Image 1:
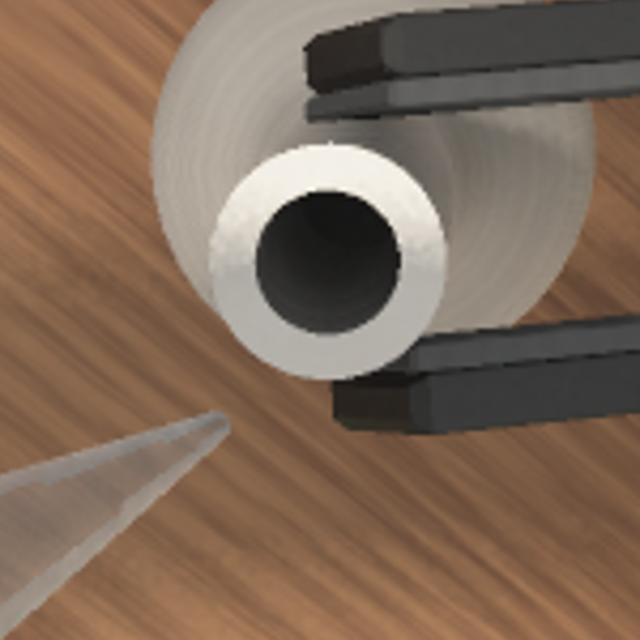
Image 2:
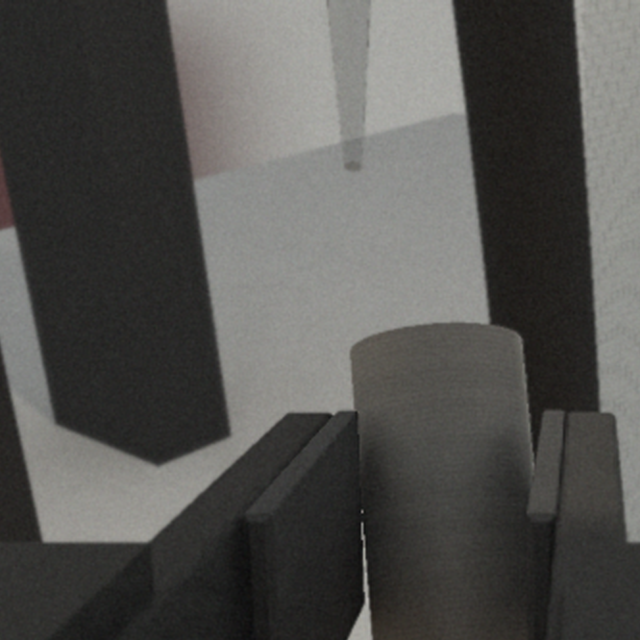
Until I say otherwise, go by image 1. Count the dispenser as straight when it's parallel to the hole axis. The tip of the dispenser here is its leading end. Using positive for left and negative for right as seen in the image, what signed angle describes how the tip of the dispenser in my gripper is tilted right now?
-12°
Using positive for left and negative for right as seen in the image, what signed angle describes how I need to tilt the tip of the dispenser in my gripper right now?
12°
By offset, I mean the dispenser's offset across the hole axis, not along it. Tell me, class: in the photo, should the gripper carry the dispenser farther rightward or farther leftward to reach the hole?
It should carry it farther rightward.
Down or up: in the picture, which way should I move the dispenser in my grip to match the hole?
up
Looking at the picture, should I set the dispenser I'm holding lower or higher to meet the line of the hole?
higher
